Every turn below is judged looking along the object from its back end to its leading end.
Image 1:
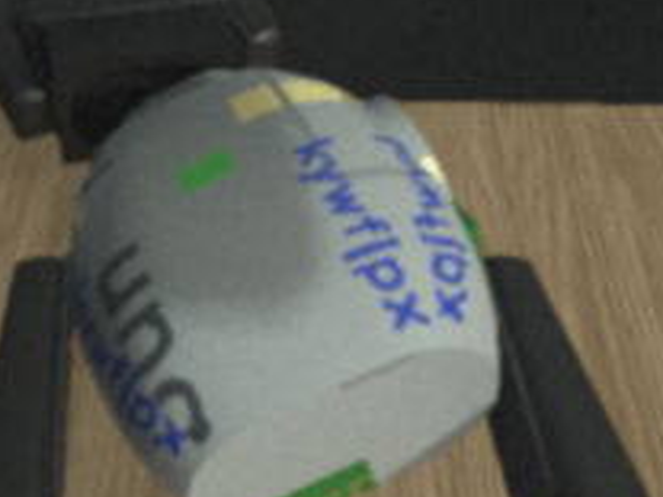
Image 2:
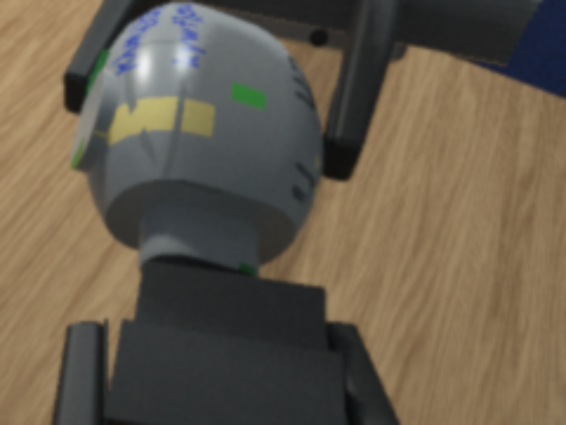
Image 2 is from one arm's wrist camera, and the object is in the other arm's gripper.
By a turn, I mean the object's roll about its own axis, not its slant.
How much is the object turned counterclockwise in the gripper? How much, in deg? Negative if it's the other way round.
+22
